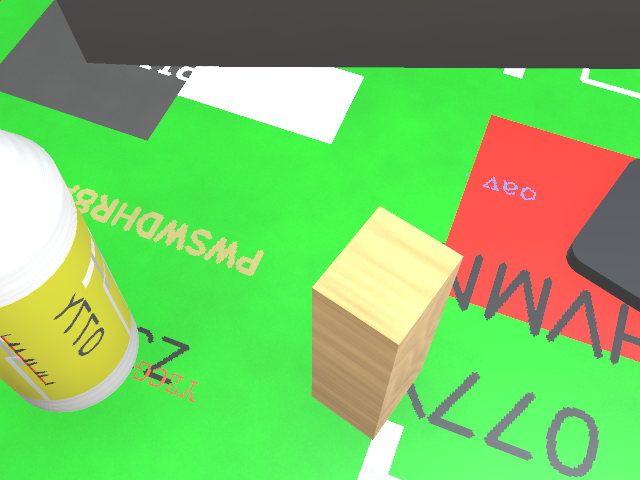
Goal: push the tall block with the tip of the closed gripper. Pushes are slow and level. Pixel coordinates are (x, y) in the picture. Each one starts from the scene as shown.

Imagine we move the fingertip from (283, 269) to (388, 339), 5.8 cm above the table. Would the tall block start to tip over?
Yes.

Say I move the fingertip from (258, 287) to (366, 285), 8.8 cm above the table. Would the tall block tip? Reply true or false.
true
